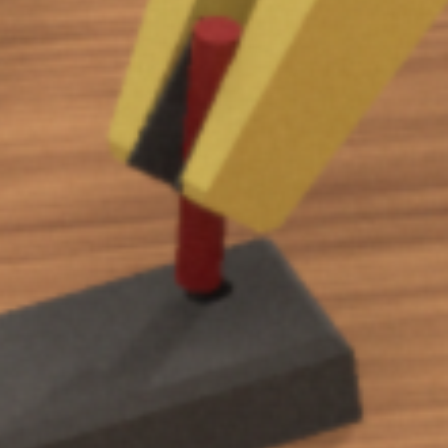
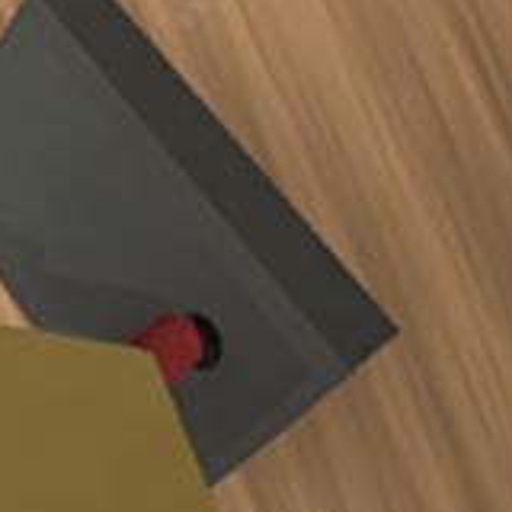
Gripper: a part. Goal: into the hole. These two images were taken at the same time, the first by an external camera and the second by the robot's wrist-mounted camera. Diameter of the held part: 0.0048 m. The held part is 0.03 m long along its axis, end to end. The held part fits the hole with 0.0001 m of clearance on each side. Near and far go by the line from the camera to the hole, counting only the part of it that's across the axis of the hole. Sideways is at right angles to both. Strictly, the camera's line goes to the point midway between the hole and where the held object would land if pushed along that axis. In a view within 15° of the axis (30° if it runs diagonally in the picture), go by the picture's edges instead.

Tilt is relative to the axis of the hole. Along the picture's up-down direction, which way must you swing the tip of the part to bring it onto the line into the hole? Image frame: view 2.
Downward

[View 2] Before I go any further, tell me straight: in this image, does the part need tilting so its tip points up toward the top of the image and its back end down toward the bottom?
No
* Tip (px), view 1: [197, 278]
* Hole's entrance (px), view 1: [208, 290]
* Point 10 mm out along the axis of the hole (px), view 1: [195, 206]
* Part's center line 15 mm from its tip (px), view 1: [207, 155]
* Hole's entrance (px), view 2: [196, 341]
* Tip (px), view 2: [176, 339]
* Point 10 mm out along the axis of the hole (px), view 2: [114, 386]
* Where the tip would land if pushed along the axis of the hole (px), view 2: [189, 331]
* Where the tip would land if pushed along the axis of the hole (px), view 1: [199, 292]

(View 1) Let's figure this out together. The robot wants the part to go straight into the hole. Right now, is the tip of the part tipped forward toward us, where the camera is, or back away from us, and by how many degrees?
Back away from us, 5 degrees.

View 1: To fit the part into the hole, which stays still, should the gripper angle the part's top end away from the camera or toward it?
Angle the top end 5 degrees away from the camera.
